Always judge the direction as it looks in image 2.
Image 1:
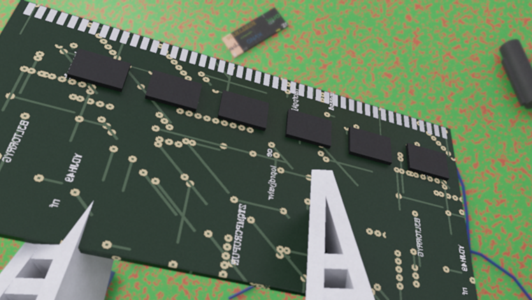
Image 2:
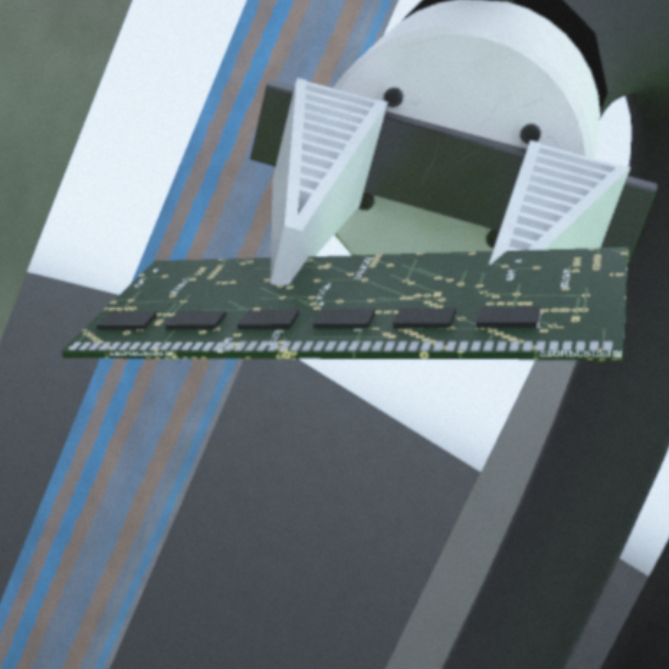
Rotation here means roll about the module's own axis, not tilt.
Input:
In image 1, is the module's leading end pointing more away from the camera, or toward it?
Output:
Away

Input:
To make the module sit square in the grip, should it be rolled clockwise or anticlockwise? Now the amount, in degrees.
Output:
20° clockwise

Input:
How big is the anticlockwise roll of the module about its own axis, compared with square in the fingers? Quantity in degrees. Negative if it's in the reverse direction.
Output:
20
